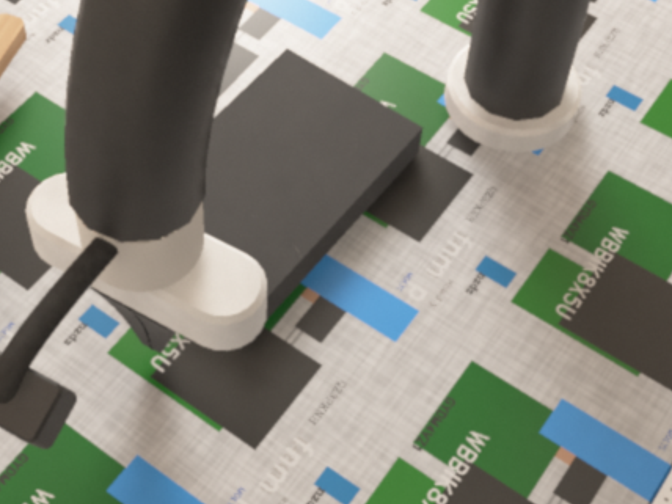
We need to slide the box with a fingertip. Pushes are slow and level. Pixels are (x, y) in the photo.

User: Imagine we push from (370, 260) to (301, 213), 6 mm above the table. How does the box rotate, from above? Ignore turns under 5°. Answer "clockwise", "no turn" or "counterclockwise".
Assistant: no turn
